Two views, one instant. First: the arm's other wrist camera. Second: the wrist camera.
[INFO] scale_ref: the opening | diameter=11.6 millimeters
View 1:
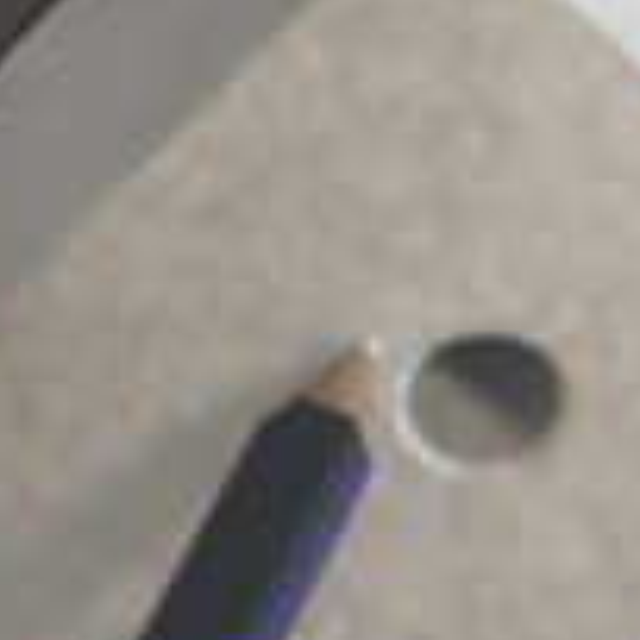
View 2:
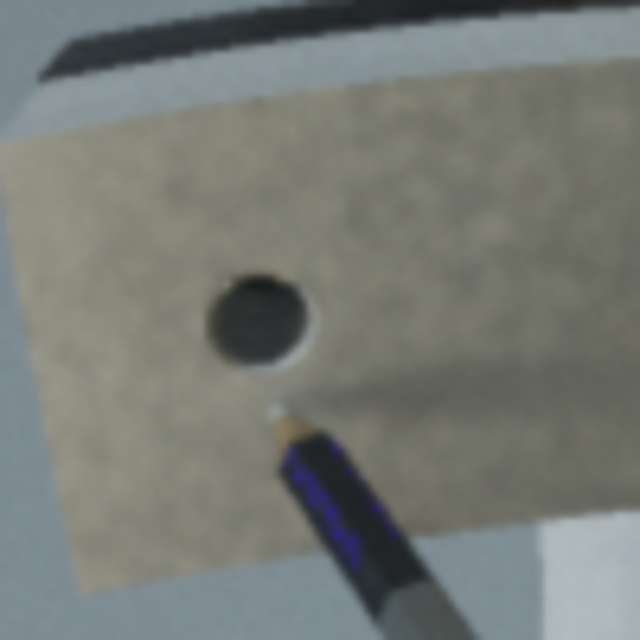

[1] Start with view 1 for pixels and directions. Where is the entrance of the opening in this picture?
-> [483, 406]

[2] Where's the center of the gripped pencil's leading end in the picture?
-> [375, 335]

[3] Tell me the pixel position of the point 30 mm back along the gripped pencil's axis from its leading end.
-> [234, 597]

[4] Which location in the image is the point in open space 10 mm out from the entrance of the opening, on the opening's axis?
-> [496, 485]

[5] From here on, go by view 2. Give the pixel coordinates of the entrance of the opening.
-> [260, 322]

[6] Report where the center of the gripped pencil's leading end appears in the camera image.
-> [275, 407]

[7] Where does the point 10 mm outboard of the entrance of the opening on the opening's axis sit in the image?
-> [258, 348]

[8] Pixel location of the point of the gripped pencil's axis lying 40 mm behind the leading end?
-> [395, 586]

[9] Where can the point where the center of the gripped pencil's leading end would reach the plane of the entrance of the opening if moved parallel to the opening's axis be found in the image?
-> [275, 404]

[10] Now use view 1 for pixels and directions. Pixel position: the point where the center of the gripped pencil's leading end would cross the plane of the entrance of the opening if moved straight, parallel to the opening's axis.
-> [374, 326]

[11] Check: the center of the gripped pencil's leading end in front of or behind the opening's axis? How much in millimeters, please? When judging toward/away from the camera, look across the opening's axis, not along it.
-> in front, 8 mm

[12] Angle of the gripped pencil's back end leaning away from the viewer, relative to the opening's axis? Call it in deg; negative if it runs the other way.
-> +1

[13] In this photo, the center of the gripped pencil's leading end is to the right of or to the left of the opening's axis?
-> left

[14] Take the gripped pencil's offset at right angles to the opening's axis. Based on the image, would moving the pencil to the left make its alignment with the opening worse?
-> Yes

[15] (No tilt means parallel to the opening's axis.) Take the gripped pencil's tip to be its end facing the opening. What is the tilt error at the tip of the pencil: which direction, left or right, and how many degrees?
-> Right, 22°

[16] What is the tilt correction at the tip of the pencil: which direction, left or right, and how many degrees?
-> Left, 22°
